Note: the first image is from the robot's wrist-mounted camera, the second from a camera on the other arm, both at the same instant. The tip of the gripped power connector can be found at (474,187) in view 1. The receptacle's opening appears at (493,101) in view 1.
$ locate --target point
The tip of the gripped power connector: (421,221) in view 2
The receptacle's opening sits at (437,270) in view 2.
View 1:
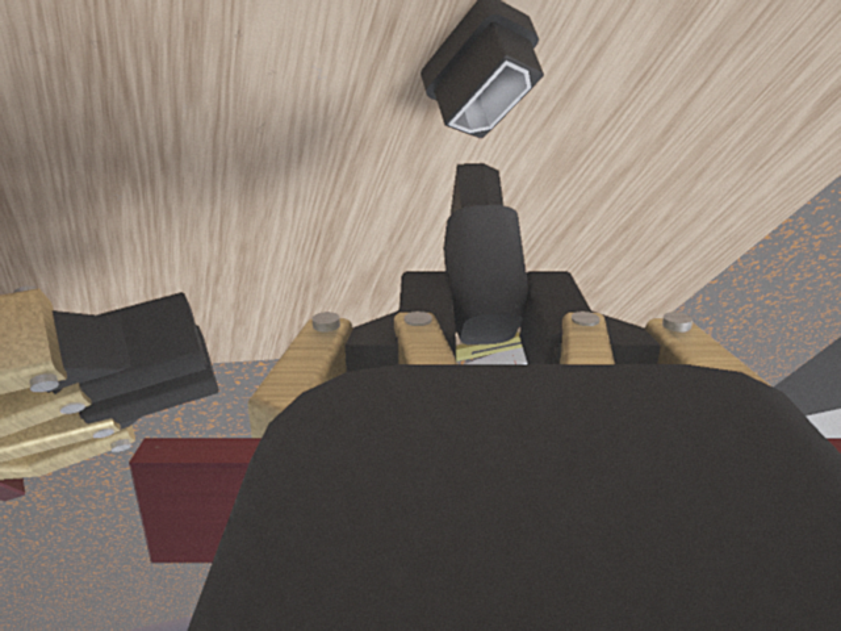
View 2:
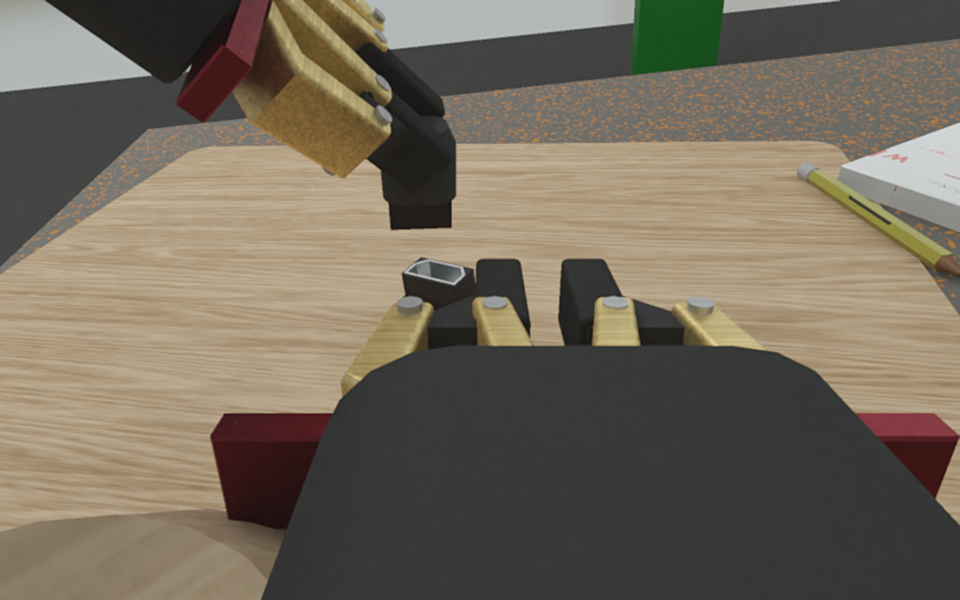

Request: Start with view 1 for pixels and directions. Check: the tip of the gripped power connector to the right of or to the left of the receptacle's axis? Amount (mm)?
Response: Left, 10.2 mm
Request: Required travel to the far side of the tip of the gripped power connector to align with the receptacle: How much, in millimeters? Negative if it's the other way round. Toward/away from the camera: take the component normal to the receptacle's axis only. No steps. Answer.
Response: 5.9
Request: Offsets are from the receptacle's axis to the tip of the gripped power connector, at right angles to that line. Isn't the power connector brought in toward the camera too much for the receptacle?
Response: Yes
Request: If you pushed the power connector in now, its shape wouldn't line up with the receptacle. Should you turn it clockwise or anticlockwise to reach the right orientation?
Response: Turn it clockwise.
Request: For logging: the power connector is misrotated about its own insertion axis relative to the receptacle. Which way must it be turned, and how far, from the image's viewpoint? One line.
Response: clockwise 35 degrees
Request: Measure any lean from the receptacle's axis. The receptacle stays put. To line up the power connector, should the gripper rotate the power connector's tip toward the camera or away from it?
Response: Rotate the tip 3° away from the camera.
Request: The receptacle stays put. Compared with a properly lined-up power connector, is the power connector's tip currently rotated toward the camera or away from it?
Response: The tip is rotated 3° toward the camera.
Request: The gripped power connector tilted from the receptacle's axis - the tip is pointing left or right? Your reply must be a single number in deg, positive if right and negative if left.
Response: 9
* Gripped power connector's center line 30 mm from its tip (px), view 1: (488,317)
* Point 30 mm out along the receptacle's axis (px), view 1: (529,202)
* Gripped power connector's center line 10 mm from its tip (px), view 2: (419,194)
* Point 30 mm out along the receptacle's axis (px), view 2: (426,192)
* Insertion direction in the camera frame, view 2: [0.08, 0.83, 0.56]
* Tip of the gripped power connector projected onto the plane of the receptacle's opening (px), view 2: (431,289)
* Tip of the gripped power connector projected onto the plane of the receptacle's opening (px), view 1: (446,100)
